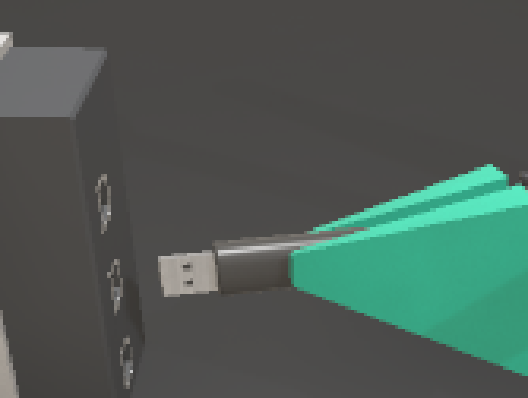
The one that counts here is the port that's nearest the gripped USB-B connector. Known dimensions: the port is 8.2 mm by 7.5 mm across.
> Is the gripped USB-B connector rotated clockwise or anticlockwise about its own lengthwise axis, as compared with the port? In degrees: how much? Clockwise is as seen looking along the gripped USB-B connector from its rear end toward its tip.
Hard to tell from this view: probably between 49.0 deg clockwise and 8.0 deg clockwise. A closer look or another angle would help.
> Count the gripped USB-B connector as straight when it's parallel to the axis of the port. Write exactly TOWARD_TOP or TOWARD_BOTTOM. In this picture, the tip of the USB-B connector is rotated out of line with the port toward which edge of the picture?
TOWARD_BOTTOM
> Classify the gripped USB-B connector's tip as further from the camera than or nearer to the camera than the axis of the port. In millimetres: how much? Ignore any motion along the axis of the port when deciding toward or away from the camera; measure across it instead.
Can't tell exactly from this view: probably between 5.0 mm nearer and 9.0 mm further. A closer look or another angle would help.
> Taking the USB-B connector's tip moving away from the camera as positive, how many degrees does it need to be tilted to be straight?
11.3°
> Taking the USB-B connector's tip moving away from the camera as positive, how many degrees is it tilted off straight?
-11.3°
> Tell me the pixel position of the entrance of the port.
[116, 284]
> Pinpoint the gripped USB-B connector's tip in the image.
[160, 275]
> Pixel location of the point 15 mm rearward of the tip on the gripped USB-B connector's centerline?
[228, 267]
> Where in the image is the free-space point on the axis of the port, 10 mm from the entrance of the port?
[162, 284]
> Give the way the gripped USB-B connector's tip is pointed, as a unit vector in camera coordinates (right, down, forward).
[-0.97, 0.14, -0.21]
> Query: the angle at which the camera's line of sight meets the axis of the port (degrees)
78.2
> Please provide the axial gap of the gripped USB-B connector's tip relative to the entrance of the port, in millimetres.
8.9
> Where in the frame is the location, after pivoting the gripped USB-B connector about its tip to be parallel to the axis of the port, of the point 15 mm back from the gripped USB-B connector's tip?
[229, 275]
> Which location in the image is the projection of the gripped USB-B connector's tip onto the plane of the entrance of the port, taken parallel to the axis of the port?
[119, 274]
